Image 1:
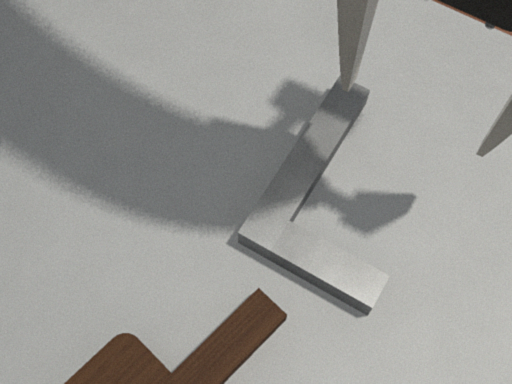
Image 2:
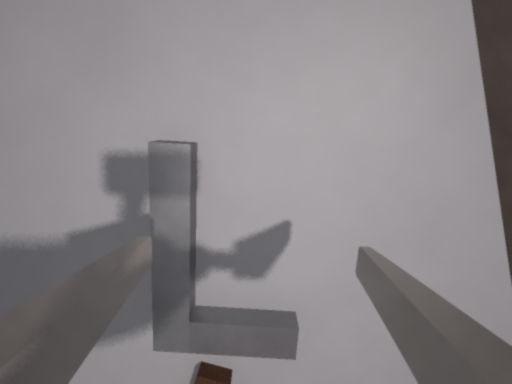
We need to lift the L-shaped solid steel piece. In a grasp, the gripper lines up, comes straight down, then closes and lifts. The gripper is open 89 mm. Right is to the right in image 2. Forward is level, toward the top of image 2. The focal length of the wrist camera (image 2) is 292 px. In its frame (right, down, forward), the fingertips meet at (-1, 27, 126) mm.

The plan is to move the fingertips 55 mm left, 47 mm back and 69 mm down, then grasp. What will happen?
It's held firmly, and lifts cleanly.

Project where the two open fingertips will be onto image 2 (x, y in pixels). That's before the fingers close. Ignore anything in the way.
(115, 270) and (241, 276)

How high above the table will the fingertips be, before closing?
8 mm
